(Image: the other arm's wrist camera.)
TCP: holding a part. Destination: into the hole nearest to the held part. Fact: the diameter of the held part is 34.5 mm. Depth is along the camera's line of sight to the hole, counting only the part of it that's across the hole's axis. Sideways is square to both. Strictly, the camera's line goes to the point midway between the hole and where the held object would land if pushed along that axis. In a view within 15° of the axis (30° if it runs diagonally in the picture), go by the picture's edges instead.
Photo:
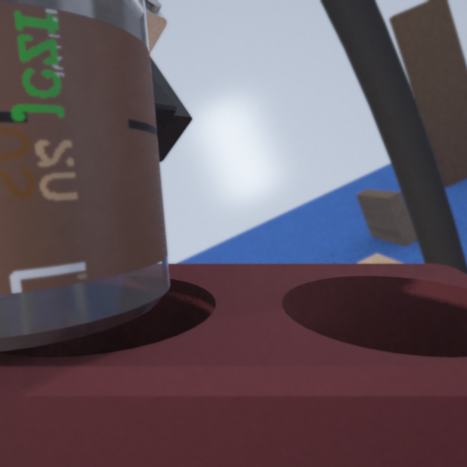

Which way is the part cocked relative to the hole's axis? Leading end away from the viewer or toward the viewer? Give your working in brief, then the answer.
If it were straight, the part would be seen about 72° from end-on
It's seen about 77° from end-on
Its back end leans 77 - 72 = 5° away from the viewer, so its leading end points toward the viewer
Answer: toward
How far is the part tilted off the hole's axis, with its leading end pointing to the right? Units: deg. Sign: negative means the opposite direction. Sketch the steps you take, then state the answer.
Leading end at (46, 312)
30 mm back along its center line: (18, 89)
If it were straight, that would be at (27, 86)
The difference has a component of 10.4 px to the left
At about 8.64 px/mm, that's 10.4 / 8.64 = 1.2 mm
Its back end leans asin(1.2 / 30) = 2° that way, so its leading end points to the right
Answer: 2
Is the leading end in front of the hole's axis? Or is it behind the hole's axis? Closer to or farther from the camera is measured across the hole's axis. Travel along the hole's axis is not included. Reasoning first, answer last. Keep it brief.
Leading end at (46, 312), hole at (99, 306)
Gap along the axis ≈ 1.5 mm
Pushed straight in, it lands at (47, 322)
Its miss has a component of 10.2 px toward the viewer
Scale that way ≈ 2.18 px/mm
Offset = 10.2 / 2.18 = 4.7 mm
Answer: in front
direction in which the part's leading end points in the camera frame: [0.07, 0.99, 0.12]
